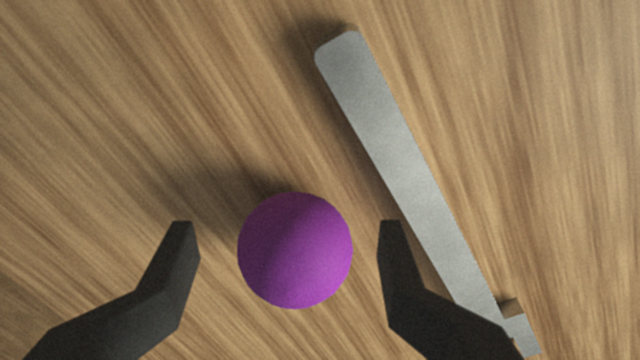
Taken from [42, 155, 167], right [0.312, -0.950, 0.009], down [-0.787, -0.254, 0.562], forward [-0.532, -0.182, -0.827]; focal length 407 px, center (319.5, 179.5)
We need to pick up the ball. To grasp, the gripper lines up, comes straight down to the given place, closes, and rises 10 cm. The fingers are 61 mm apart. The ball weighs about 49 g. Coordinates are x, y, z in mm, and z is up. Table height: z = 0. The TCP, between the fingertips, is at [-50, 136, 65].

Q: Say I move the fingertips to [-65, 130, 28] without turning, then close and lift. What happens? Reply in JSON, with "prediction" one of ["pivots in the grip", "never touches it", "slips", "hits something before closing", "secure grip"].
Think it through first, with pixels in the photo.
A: Open fingertips: [225, 209] and [365, 208]
Their height above the table: 28 mm
Way in: clear.
The fingers overlap it by 21 mm from their tips.
They meet a corner or a slope.
That's too steep for friction to hold.
Answer: {"prediction": "slips"}

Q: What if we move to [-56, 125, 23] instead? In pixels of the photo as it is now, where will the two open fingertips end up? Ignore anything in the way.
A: [243, 190] and [383, 189]

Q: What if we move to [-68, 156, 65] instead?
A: [130, 263] and [304, 262]

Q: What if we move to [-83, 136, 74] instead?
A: [177, 322] and [346, 321]

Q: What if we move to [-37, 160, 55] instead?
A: [136, 175] and [322, 174]
